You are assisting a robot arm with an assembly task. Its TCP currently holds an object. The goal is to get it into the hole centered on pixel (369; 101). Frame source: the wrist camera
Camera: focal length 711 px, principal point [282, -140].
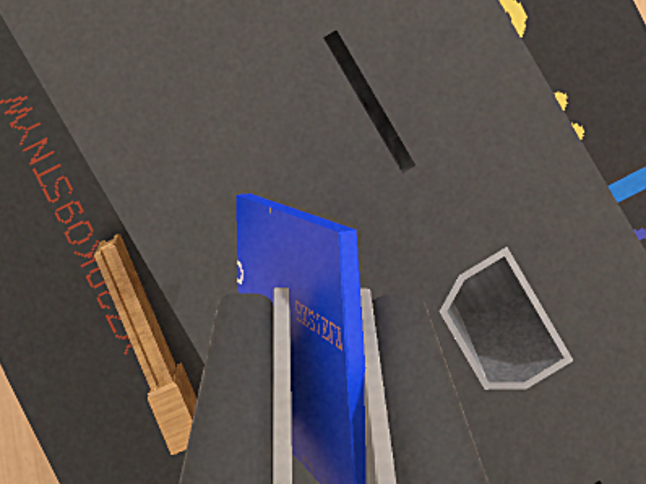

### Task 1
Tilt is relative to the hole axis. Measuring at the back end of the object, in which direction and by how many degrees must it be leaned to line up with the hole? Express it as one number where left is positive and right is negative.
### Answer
+23.9°

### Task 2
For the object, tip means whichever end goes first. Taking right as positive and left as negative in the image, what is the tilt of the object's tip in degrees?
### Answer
-23.9°

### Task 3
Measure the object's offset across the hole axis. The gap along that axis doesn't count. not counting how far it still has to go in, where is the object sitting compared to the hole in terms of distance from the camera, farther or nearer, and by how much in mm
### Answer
farther, 19.2 mm

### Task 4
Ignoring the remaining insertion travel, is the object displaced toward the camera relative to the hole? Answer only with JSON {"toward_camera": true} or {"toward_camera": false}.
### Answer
{"toward_camera": false}

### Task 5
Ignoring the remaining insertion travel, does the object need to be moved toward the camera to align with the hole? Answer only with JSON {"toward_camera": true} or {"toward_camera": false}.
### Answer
{"toward_camera": true}

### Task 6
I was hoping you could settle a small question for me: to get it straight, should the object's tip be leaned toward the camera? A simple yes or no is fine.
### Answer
Yes

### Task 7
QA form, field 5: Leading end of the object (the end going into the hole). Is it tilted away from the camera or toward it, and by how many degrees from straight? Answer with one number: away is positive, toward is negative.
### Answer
15.3°

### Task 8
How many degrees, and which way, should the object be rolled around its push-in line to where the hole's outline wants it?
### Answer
31.3° counterclockwise.

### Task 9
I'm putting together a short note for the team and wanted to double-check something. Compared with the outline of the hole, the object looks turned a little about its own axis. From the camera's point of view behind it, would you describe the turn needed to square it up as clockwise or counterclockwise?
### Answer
Counterclockwise

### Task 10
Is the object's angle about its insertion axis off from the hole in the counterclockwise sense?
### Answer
No.

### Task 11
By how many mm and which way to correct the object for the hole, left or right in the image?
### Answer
20.9 mm right
